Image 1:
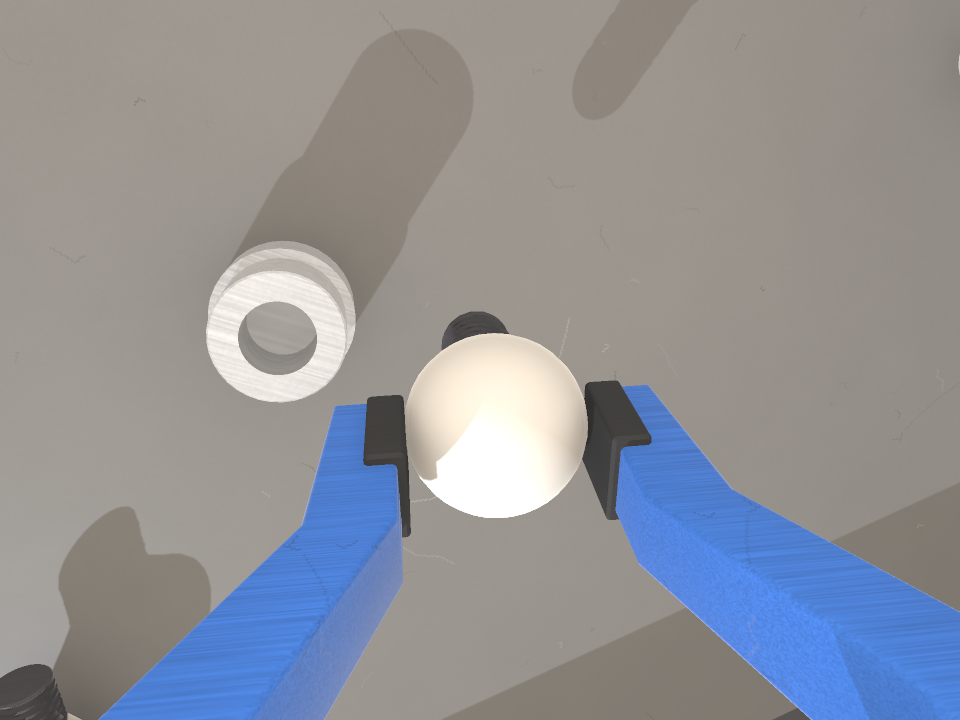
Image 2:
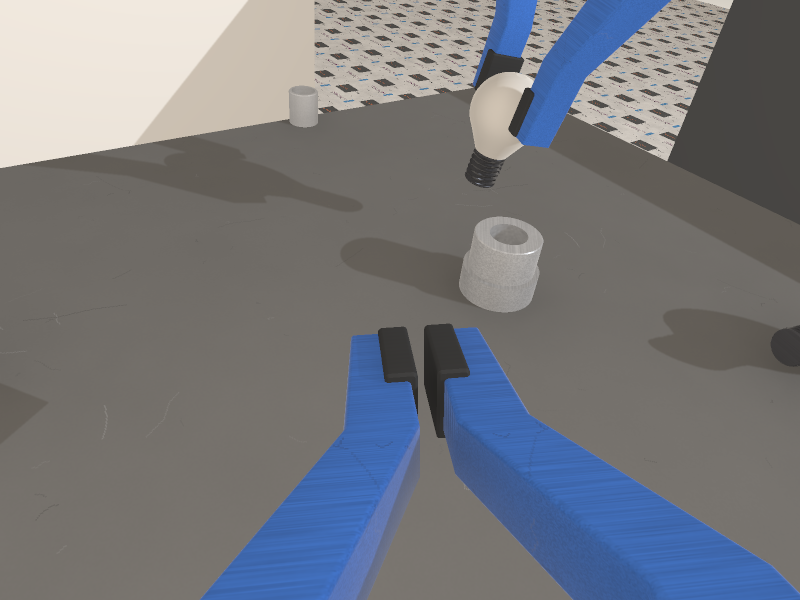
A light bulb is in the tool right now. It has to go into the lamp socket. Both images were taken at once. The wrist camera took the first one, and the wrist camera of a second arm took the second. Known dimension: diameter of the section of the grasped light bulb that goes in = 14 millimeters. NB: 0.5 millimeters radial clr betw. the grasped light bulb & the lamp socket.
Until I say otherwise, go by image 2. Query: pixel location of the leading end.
(479, 179)
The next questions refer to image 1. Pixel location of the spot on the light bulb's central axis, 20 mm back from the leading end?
(487, 389)
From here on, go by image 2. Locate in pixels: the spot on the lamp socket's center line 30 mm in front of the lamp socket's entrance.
(526, 162)
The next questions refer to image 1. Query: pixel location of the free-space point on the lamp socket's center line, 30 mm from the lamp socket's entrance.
(263, 391)
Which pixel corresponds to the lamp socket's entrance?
(278, 338)
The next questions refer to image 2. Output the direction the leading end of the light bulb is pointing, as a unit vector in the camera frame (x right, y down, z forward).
[-0.26, 0.72, 0.64]
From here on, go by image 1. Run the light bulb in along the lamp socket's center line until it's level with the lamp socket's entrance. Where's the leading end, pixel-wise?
(472, 337)
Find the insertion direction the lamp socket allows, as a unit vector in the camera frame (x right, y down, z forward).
[-0.19, -0.29, 0.94]
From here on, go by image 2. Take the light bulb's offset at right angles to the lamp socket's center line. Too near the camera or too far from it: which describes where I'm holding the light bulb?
Too far from it.
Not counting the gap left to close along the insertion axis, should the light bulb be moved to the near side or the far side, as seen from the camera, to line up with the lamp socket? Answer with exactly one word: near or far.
near
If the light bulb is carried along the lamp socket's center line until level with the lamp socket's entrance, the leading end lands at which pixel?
(478, 185)
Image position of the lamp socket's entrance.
(509, 234)
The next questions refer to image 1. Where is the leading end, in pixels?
(475, 341)
